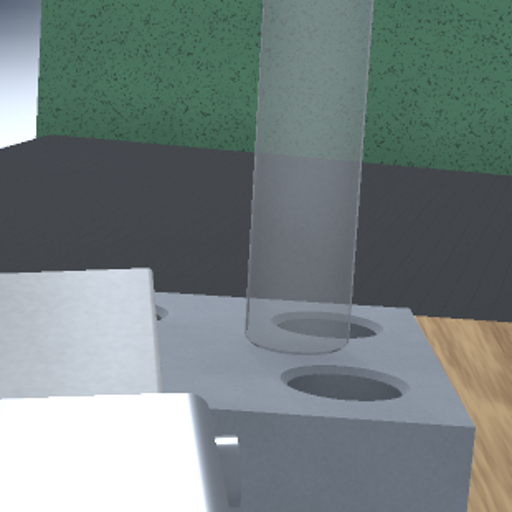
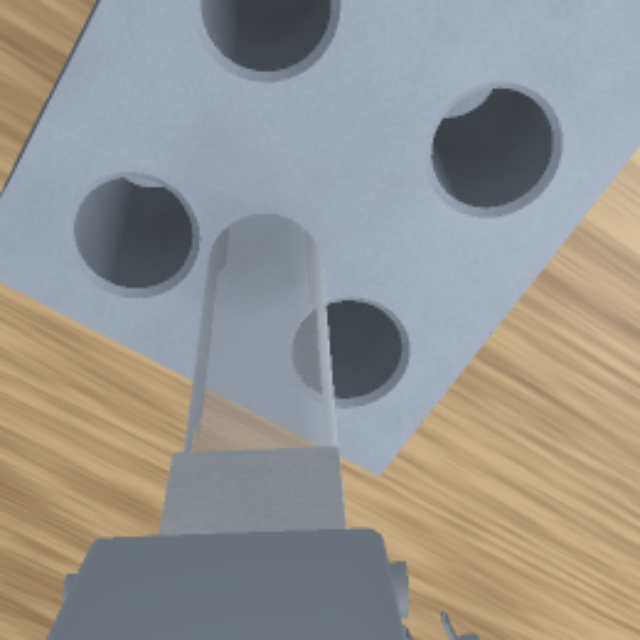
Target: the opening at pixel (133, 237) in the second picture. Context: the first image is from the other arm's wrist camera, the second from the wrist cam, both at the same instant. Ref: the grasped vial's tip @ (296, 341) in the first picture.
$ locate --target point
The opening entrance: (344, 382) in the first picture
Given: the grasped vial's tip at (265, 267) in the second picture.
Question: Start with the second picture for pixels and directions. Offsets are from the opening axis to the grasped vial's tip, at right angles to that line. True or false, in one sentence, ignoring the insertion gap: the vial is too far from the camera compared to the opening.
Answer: True, it is too far from the camera.
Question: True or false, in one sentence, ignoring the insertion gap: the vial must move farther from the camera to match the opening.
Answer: False, it must not move farther from the camera.
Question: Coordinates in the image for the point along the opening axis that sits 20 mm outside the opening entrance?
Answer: (124, 281)
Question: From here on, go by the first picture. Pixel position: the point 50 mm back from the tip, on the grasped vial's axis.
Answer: (311, 112)
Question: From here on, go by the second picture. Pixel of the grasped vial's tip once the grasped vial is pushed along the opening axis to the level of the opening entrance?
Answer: (265, 263)
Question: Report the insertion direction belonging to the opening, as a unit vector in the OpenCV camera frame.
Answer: [-0.03, -0.56, 0.83]
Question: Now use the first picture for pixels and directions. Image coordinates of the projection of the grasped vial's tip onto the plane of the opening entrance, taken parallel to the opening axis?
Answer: (295, 348)
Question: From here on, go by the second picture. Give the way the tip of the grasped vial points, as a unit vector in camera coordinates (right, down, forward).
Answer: [-0.01, -0.53, 0.85]
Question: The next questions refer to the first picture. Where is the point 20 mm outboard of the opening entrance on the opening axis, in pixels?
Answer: (353, 285)
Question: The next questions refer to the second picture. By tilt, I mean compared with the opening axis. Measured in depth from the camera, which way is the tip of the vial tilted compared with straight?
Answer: Away from the camera
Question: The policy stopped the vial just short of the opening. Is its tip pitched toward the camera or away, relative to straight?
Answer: Its tip is pitched away from the camera.
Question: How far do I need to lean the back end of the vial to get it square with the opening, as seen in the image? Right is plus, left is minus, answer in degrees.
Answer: 2°
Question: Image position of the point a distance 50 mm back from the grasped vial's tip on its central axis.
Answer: (262, 386)
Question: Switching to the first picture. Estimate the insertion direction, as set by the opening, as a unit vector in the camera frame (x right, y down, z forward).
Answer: [-0.05, 0.98, 0.20]
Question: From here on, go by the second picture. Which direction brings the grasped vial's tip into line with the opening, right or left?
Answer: Left
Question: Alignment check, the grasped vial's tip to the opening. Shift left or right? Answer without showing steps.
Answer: Left
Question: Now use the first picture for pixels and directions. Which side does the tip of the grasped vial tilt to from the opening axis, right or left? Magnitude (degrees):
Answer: Right, 1 deg
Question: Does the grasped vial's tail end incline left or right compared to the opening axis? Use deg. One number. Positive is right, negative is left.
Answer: -1
